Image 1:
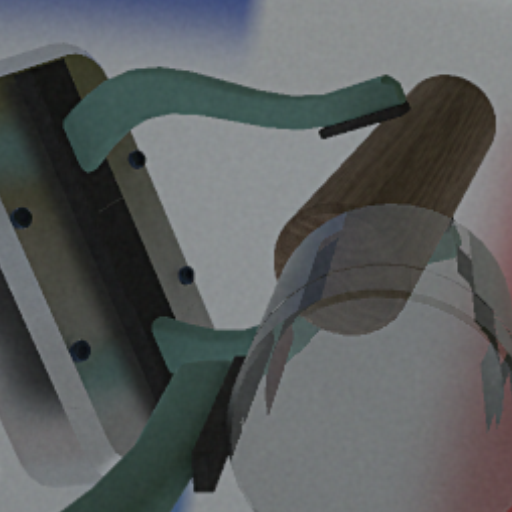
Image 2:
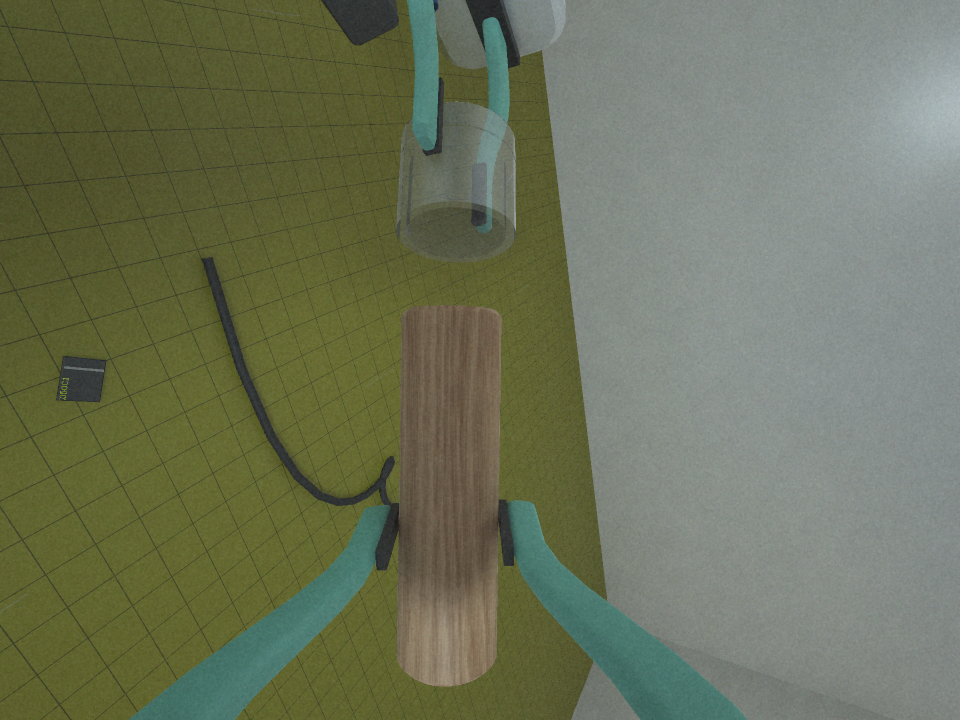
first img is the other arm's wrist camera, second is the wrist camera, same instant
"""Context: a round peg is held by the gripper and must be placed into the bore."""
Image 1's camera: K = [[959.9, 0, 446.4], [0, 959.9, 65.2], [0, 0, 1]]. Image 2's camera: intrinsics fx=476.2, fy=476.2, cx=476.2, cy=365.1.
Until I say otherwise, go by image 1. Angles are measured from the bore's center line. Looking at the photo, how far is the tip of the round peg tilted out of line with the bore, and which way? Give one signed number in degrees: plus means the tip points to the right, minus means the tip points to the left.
-12.1°
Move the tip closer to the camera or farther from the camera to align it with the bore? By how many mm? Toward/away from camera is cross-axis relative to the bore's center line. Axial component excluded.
5.4 mm closer
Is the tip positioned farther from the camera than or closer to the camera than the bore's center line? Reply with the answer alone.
Farther
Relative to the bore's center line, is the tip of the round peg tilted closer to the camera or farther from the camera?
Farther
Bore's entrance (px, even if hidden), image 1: [392, 319]
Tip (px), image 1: [338, 273]
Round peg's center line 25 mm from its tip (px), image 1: [383, 212]
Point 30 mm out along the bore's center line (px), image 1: [400, 241]
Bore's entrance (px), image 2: [456, 235]
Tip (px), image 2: [451, 310]
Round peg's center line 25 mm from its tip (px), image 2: [450, 417]
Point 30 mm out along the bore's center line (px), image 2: [453, 342]
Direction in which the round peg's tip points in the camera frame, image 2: [0.01, -1.00, 0.00]
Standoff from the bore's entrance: 25.4 mm
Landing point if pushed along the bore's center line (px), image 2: [454, 214]
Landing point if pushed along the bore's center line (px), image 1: [320, 345]
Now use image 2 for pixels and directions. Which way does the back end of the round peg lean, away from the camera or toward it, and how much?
Away from the camera, 14.3 degrees.
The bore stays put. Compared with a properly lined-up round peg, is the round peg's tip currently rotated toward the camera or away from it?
The tip is rotated 14.3° toward the camera.
